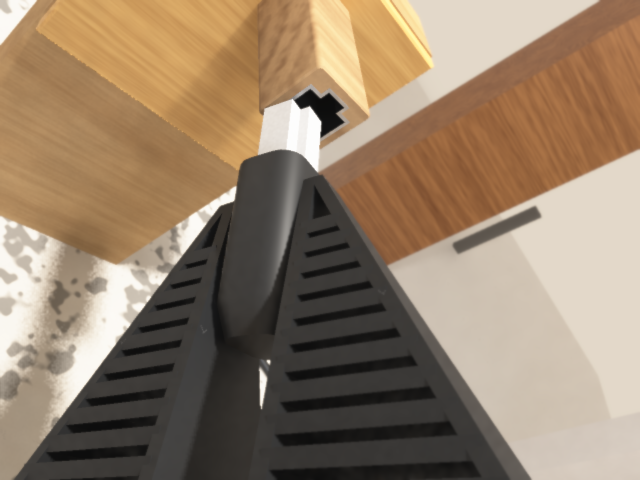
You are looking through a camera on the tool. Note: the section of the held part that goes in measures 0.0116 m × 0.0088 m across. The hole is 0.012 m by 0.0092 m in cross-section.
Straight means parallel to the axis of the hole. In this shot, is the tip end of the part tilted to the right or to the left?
It's tilted to the right.
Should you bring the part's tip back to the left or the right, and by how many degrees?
The left, 8°
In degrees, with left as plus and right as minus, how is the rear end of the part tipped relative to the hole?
+8°
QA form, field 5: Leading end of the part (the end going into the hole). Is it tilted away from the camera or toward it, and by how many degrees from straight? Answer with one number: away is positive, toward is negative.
-6°
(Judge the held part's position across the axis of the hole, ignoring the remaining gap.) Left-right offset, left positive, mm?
5.0 mm
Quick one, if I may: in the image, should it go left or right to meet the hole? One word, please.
right
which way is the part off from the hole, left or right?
left
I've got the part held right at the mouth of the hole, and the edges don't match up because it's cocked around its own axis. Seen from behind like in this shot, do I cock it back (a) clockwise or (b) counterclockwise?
b
